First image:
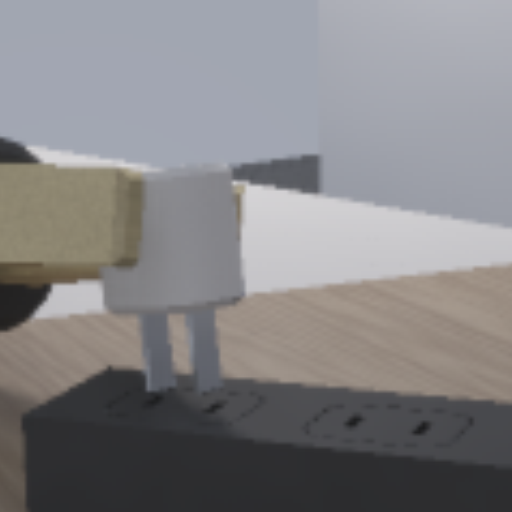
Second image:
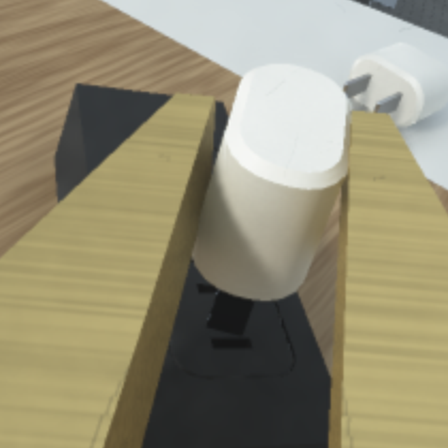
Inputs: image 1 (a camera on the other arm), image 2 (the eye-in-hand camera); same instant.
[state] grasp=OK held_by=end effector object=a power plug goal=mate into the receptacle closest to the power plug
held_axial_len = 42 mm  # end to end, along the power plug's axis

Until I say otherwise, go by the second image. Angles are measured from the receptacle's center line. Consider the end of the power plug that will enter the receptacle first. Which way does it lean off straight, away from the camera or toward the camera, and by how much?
Away from the camera, 9°
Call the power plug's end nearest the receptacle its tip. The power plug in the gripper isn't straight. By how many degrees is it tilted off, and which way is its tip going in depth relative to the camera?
9°, tip away from the camera
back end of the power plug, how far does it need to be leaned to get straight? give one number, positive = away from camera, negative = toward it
+9°
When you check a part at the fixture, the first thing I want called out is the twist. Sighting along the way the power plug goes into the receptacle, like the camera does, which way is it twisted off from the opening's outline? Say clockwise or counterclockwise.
clockwise
